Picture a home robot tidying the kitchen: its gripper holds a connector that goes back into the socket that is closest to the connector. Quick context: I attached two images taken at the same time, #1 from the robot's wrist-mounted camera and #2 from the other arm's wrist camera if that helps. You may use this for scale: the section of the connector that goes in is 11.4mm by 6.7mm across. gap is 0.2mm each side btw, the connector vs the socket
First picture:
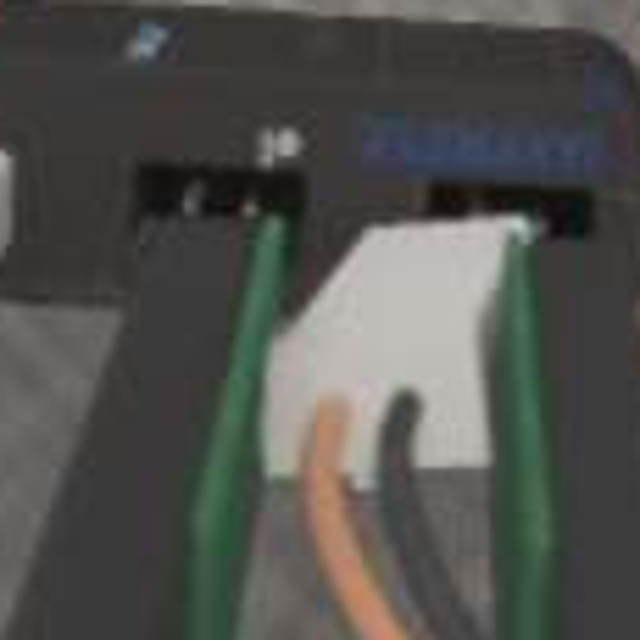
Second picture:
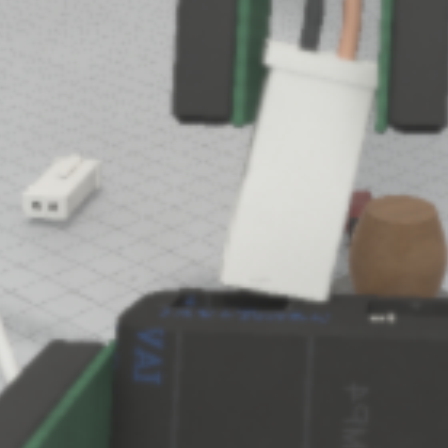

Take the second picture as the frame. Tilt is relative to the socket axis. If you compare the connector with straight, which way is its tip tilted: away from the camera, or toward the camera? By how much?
Away from the camera, 5.4 degrees
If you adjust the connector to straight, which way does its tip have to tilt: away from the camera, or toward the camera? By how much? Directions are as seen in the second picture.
Toward the camera, 5.4 degrees
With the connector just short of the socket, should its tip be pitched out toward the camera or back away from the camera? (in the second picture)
Out toward the camera
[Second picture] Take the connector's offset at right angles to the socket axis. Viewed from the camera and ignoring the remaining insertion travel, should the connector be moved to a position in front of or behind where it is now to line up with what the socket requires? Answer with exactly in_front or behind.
in_front
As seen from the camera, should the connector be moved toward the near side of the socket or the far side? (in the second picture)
near
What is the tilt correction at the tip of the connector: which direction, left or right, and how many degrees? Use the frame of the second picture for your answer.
Right, 10.3°
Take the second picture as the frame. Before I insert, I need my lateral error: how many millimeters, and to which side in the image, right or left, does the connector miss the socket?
4.0 mm, right
